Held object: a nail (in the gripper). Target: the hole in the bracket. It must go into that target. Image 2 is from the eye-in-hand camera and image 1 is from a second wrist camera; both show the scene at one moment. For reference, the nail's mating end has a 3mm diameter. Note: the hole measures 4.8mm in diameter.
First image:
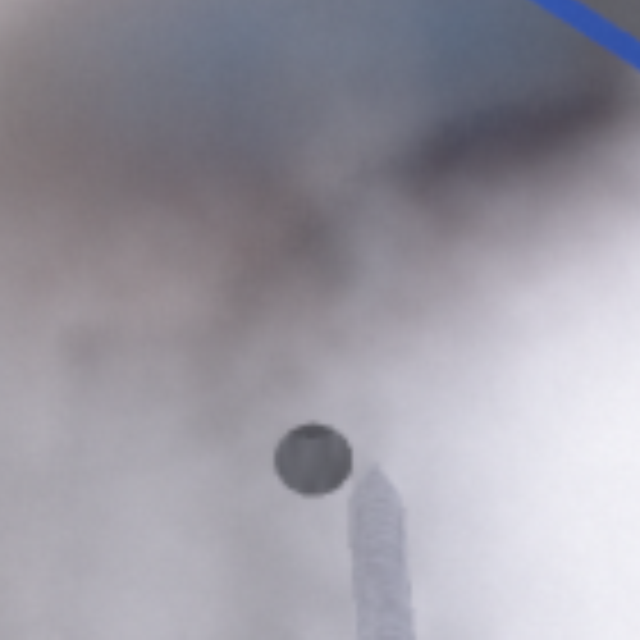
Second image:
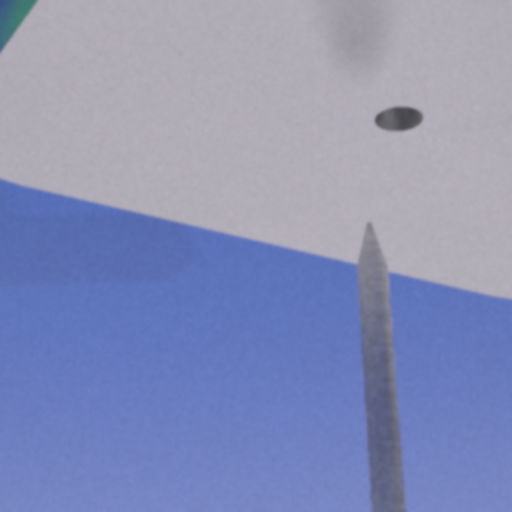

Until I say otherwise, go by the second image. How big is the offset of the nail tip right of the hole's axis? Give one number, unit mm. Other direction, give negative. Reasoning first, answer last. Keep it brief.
Leading end at x=369, y=222, hole at x=399, y=119
Gap along the axis ≈ 8.6 mm
Pushed straight in, it lands at x=364, y=145
Its miss has a component of 36.7 px left
Scale that way ≈ 10.0 px/mm
Offset = 36.7 / 10.0 = 3.7 mm
So: -3.7

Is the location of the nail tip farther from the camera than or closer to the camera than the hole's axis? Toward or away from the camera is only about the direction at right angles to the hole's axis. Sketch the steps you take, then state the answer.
The second image: leading end at x=369, y=222, hole at x=399, y=119
The first image: leading end at x=373, y=464, hole at x=313, y=460
Let g be the gap along the axis, d the offset away from the second image's camera, and s the offset to the right in the second image
s ≈ -3.7 mm
In the second image it looks 9.8 mm out along the axis: 0.86 g + 0.5 d + 0.01 s = 9.8
In the first image it looks 0.3 mm out along the axis: 0.52 g - 0.85 d + 0.05 s = 0.3
Solving: g = 8.7 mm, d = 4.7 mm
So: farther

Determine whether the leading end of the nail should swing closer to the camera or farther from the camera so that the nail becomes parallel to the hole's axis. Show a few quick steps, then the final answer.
If it were straight, the nail would be seen about 65° from end-on
It's seen about 69° from end-on
Its back end leans 69 - 65 = 4° farther from the camera, so its leading end points closer to the camera
So: farther

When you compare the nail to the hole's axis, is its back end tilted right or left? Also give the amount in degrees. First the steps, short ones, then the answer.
Leading end at x=369, y=222
20 mm back along its center line: x=383, y=436
If it were straight, that would be at x=382, y=433
The difference has a component of 0.4 px right
At about 11.43 px/mm, that's 0.4 / 11.43 = 0.0 mm
Its back end leans asin(0.0 / 20) = 0° that way
So: 0°

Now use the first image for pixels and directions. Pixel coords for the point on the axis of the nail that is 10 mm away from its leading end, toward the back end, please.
x=379, y=560

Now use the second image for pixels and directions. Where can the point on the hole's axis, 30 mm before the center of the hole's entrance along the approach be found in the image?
x=426, y=434

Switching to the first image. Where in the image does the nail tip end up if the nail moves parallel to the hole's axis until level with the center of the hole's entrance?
x=367, y=384
